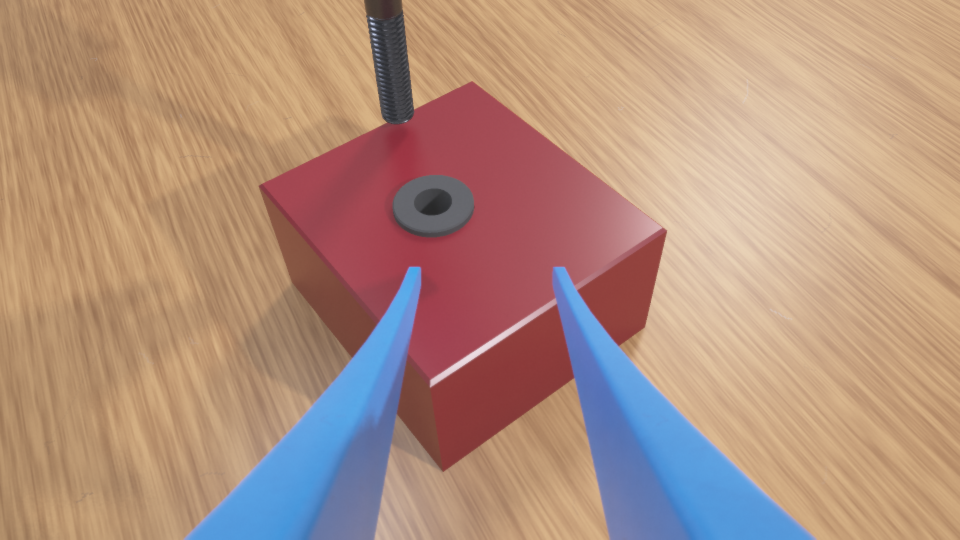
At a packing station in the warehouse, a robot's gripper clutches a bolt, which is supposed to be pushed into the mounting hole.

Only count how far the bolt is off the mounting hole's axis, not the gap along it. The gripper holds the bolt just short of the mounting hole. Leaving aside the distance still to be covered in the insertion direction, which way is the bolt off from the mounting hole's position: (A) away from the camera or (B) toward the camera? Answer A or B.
A
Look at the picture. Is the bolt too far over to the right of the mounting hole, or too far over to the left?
left
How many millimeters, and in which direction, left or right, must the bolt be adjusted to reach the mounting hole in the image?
7 mm, right
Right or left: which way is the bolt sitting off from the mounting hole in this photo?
left
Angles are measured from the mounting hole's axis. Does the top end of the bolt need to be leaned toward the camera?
No
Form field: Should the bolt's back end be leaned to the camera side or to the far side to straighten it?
The back end should be leaned 3° to the far side.
